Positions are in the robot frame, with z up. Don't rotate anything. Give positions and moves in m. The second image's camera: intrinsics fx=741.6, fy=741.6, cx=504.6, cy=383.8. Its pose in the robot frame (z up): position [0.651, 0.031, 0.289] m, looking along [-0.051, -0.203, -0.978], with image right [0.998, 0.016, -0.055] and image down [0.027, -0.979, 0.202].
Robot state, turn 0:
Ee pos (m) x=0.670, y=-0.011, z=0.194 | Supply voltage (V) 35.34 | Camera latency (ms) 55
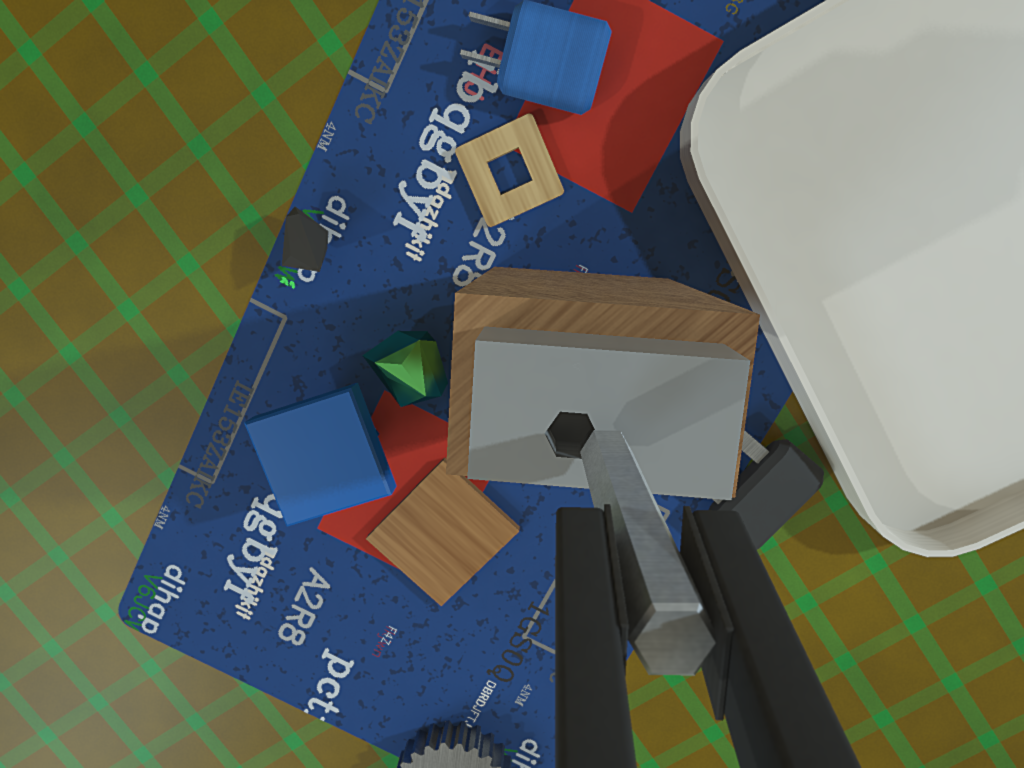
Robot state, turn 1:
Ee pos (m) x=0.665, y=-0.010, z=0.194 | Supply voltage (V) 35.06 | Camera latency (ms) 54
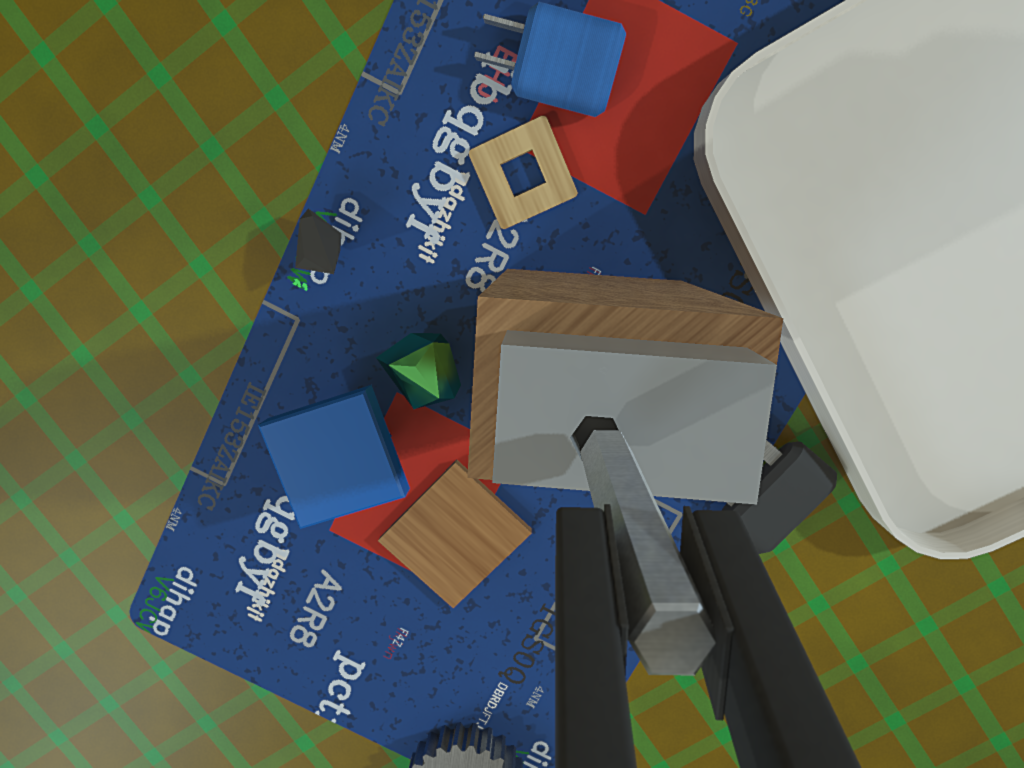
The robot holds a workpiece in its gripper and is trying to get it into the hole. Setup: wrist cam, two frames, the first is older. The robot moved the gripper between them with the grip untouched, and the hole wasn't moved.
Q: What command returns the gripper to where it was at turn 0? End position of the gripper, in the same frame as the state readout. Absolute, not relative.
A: x=0.670, y=-0.011, z=0.194
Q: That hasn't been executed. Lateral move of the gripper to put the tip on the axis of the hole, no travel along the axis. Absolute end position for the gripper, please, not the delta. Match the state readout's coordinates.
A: x=0.664, y=-0.009, z=0.194
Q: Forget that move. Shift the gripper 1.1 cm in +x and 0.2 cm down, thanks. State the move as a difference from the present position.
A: x=0.011, y=0.000, z=-0.002
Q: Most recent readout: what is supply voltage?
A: 35.06 V
